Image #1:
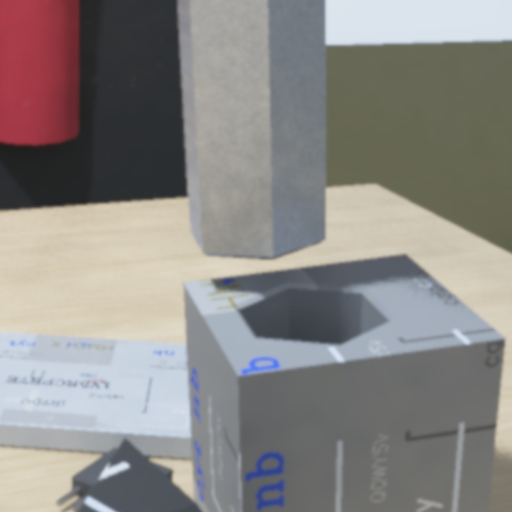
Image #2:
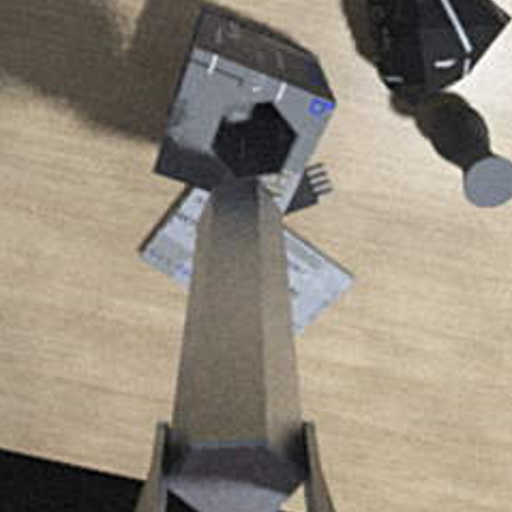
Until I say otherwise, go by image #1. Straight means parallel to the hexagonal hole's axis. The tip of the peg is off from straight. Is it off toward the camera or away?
toward
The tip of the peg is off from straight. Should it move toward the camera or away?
away
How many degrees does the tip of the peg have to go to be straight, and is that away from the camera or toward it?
2°, away from the camera
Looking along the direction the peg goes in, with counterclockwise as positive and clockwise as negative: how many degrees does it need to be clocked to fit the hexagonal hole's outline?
3°
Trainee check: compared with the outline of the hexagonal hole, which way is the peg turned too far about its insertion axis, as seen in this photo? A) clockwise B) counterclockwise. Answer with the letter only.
A
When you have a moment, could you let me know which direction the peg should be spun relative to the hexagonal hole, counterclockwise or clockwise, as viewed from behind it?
Counterclockwise
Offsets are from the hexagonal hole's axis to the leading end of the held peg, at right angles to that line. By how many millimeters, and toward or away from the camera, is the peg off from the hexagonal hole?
25.7 mm away from the camera.
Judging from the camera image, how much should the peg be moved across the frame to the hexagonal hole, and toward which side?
13.4 mm toward the right
